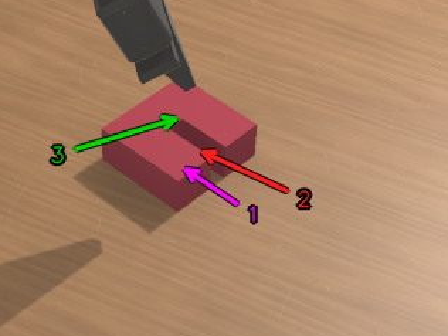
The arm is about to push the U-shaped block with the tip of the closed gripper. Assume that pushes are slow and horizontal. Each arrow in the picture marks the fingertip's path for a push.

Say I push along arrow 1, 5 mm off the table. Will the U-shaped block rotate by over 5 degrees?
Yes
